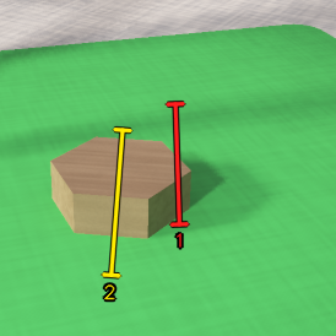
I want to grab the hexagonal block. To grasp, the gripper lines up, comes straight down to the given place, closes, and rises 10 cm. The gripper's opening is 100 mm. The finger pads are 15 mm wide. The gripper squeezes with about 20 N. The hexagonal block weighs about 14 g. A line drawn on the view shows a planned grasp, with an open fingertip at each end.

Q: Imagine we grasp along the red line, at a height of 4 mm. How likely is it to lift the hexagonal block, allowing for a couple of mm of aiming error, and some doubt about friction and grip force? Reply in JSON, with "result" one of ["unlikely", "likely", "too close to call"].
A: {"result": "unlikely"}
